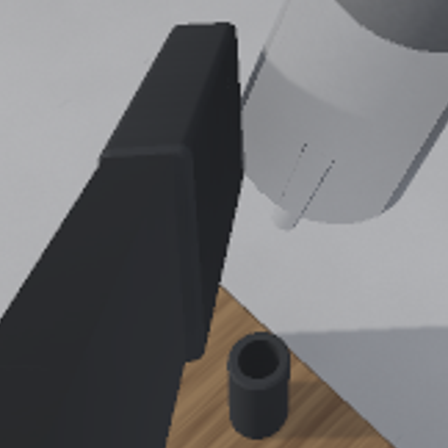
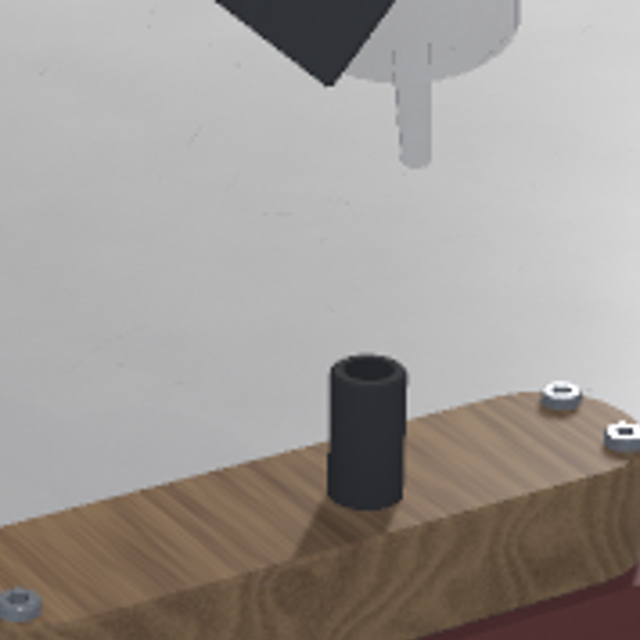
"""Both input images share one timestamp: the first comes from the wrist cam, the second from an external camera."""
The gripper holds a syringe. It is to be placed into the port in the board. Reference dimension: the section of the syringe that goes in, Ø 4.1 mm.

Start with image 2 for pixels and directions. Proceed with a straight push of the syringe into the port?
No. Tilt the syringe's back end 4° right and 15° away from the camera, pivoting on its tip. Move the syringe 4.4 mm left and 3.9 mm away from the camera. Then guide it straight in.
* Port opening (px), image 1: (259, 359)
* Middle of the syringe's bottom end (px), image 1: (284, 219)
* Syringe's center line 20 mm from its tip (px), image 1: (333, 127)
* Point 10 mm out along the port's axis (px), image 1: (258, 321)
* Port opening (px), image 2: (368, 369)
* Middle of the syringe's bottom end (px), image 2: (416, 159)
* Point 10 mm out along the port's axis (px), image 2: (371, 284)
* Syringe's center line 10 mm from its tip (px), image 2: (412, 78)
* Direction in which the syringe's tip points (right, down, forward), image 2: [0.04, 0.66, 0.75]
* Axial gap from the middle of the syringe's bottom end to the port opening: 26.0 mm
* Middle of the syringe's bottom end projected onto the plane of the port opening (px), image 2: (408, 386)
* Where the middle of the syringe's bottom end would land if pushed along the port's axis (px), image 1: (282, 324)

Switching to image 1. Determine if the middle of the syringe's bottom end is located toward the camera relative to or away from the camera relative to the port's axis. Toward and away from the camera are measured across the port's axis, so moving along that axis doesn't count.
Away
